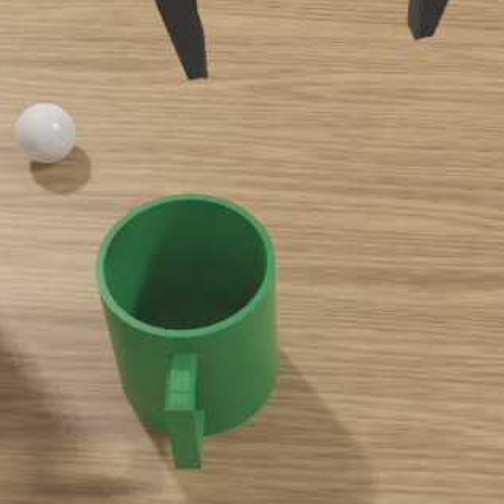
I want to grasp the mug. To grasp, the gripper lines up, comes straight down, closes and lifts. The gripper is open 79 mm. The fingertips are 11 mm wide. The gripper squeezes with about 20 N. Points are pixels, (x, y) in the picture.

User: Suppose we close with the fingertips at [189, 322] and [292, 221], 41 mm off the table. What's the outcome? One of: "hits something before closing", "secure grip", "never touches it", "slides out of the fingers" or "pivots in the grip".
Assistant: secure grip
